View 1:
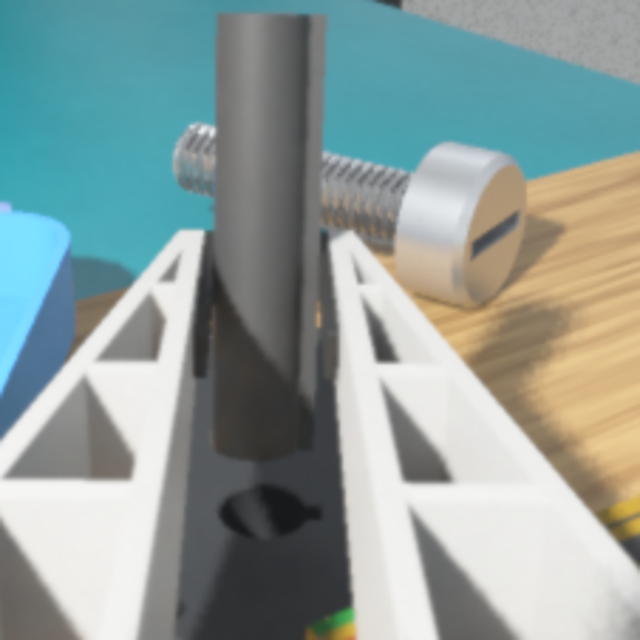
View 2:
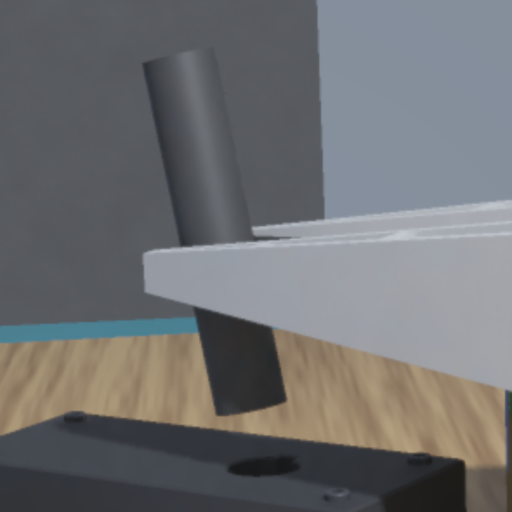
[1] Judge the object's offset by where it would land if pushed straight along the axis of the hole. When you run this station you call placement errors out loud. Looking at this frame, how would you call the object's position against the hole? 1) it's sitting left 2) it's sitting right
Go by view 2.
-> 1
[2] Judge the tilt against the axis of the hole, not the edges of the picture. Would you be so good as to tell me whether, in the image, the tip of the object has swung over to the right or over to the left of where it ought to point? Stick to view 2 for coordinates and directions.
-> It has swung 9.1° over to the right.
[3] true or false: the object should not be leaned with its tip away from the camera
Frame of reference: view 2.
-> false
